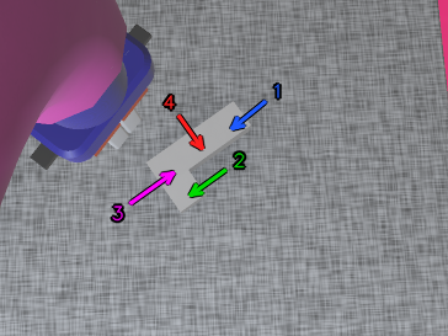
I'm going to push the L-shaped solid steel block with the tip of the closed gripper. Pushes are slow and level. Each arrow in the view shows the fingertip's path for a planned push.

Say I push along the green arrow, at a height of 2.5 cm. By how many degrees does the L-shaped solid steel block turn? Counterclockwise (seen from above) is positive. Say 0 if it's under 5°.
-20

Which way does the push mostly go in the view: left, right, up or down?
left

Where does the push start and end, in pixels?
From [225, 170] to [191, 194]
